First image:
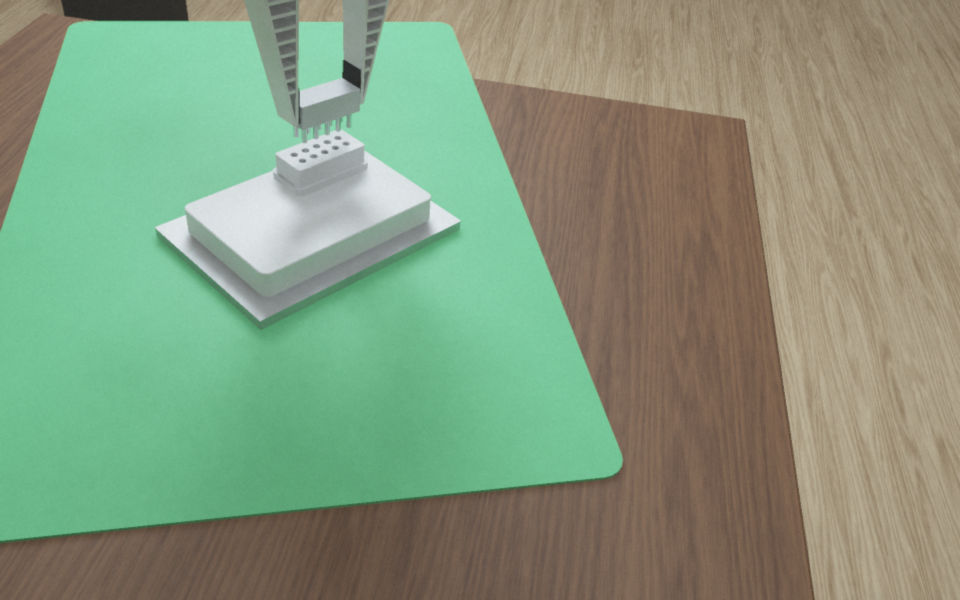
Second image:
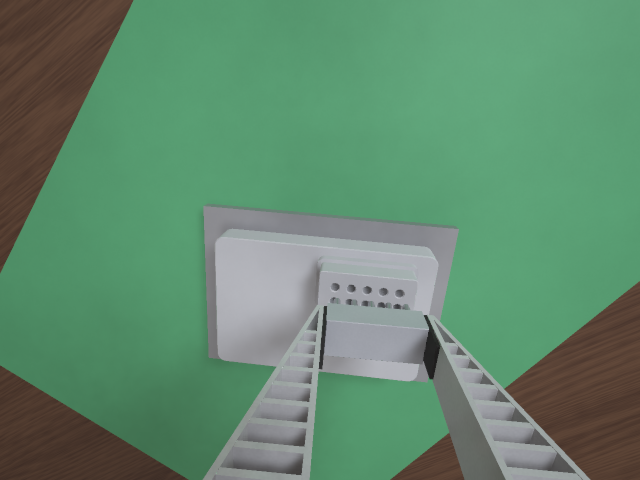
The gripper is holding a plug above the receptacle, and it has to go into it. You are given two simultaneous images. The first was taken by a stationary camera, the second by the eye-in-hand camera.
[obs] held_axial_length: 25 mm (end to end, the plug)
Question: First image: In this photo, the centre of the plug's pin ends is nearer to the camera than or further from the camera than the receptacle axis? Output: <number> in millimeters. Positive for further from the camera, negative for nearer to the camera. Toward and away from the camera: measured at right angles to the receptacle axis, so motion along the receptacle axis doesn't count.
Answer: 0.4
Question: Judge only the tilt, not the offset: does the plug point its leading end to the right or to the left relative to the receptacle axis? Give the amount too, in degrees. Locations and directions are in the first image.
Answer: 1° left
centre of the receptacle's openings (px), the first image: (320, 149)
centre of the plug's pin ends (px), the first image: (322, 131)
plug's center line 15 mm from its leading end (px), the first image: (322, 108)
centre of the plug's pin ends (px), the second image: (370, 311)
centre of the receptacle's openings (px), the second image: (366, 298)
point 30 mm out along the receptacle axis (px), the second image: (368, 331)
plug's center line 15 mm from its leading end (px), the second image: (373, 329)
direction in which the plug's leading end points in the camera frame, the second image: [0.05, -0.33, 0.94]
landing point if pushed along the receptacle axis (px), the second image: (369, 299)
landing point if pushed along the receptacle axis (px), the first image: (323, 148)
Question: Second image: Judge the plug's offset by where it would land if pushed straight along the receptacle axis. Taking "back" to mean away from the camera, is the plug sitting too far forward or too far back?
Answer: too far back
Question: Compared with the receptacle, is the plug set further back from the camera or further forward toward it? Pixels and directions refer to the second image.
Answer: Further back
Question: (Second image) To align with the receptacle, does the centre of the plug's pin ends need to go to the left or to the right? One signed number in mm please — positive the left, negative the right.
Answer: 1.4
